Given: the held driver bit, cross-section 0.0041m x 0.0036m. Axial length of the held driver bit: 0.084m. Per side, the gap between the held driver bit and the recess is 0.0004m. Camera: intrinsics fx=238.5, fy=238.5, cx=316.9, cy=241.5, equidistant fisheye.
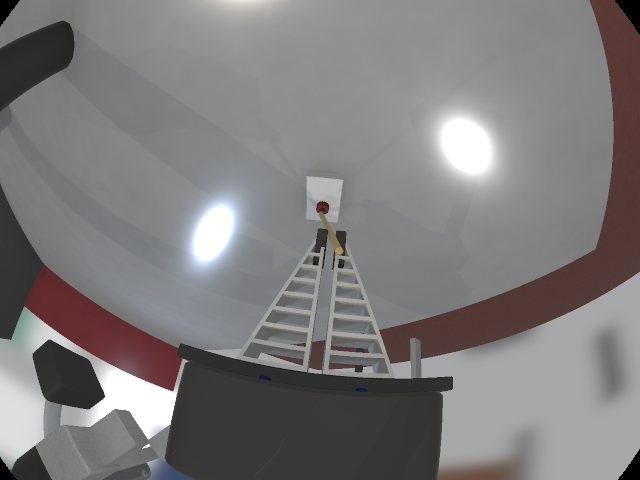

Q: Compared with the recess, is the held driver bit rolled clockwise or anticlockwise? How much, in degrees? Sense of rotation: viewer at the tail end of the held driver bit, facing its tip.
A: Can't tell exactly from this view: probably between 9° clockwise and 53° anticlockwise. A closer look or another angle would help.

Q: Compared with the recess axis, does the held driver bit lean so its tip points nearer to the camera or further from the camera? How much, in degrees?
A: further, 33°
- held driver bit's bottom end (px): (320, 213)
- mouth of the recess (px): (322, 210)
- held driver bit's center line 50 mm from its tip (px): (329, 230)
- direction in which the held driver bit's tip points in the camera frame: [-0.08, -0.31, 0.95]
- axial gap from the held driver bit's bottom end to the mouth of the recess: 5.8 mm
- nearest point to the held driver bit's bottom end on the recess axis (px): (321, 214)
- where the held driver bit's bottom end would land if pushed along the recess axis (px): (321, 208)
